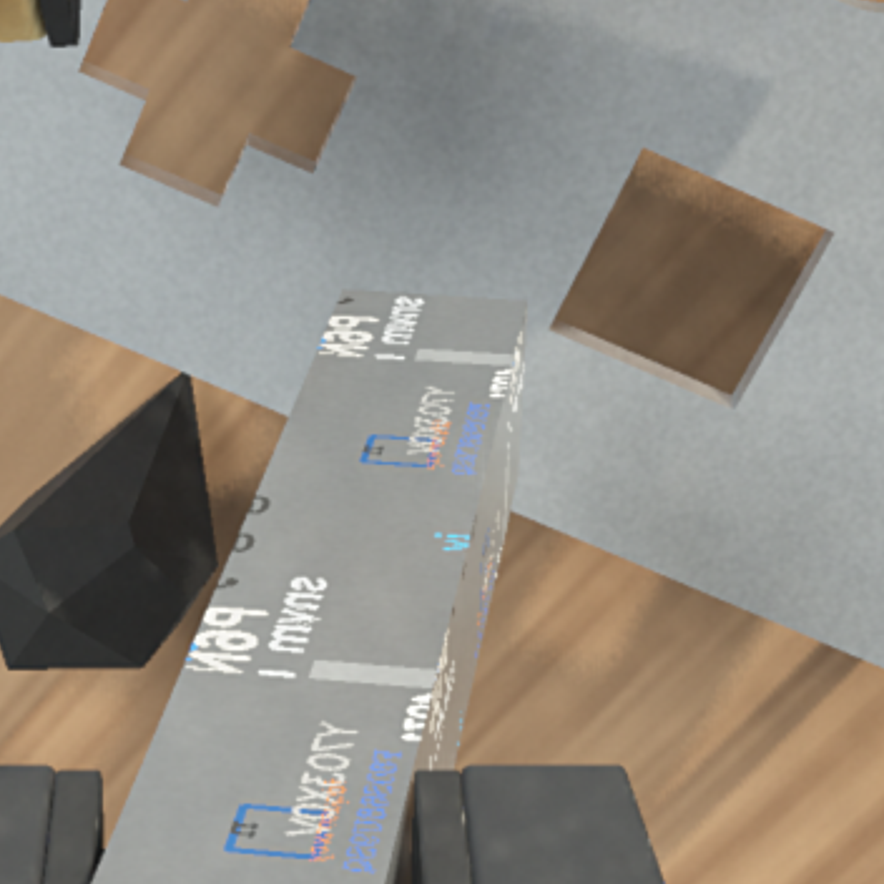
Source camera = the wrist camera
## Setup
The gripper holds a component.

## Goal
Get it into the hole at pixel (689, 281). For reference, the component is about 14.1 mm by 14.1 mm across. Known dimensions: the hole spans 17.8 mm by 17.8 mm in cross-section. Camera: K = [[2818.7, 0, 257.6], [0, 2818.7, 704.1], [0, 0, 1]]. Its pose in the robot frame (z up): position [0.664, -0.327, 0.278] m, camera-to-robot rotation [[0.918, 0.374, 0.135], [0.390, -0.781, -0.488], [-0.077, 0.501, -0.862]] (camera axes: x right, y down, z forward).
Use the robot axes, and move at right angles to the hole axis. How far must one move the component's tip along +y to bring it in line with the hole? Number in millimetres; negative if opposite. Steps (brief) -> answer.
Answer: Move right ≈ 21.0 mm, along [0.88, 0.48, 0.00]
Move farther from the camera ≈ 3.6 mm, along [0.48, -0.88, 0.00]
y: 21.0 × 0.48 + 3.6 × -0.88 = 6.9 mm
Final answer: 6.9
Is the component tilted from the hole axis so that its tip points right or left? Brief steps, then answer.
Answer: Tip at (431, 381)
50 mm back along its center line: (340, 673)
If it were straight, that would be at (412, 708)
The difference has a component of 68.7 px left
At about 16.25 px/mm, that's 68.7 / 16.25 = 4.2 mm
Its back end leans asin(4.2 / 50) = 5° that way, so its tip points right
Final answer: right
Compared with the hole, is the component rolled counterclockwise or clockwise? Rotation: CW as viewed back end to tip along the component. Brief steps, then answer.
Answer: Across its tip, its midline runs from (341, 375) to (523, 387)
Matched to the hole, that would run from (349, 342) to (514, 420)
So it's rolled about 23° counterclockwise
Final answer: counterclockwise
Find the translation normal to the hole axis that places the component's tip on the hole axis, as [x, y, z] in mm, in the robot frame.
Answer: [20.1, 6.9, 0.0]
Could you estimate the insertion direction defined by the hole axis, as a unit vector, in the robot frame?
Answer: [0.00, 0.00, -1.00]
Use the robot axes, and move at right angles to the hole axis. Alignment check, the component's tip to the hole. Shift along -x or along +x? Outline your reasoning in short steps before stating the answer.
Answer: Move right ≈ 21.0 mm, along [0.88, 0.48, 0.00]
Move farther from the camera ≈ 3.6 mm, along [0.48, -0.88, 0.00]
x: 21.0 × 0.88 + 3.6 × 0.48 = 20.2 mm
Final answer: +x
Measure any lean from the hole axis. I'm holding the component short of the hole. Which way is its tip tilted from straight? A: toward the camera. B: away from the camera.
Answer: B
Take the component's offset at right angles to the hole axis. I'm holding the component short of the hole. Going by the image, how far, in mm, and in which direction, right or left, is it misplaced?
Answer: 21.0 mm, left
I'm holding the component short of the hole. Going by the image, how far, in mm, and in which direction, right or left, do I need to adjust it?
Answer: 21.0 mm, right
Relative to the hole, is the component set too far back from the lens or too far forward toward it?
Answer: Too far forward toward the lens, 3.6 mm.
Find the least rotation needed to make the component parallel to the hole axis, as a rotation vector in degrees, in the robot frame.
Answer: [0, 6, 0]
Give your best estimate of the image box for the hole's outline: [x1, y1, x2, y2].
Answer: [548, 147, 835, 410]
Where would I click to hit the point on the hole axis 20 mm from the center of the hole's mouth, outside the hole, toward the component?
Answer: (703, 376)
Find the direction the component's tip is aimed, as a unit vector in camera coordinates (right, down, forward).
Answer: [0.17, -0.46, 0.87]
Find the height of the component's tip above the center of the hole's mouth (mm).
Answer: 26.1 mm
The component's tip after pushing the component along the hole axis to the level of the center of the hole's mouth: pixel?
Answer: (439, 257)
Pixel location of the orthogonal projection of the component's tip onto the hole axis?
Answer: (708, 408)
